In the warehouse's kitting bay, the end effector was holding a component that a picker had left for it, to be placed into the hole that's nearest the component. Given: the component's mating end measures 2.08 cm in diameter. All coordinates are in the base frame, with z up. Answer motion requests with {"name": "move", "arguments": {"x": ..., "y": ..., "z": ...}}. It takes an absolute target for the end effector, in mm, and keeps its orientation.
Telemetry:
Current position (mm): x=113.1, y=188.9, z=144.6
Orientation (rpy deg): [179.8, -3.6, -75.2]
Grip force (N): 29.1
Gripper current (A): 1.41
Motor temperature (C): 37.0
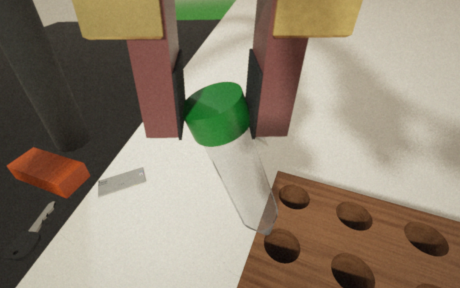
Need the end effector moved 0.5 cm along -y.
{"name": "move", "arguments": {"x": 113.1, "y": 183.9, "z": 144.6}}

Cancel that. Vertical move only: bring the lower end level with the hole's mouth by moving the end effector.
{"name": "move", "arguments": {"x": 113.1, "y": 188.9, "z": 127.6}}
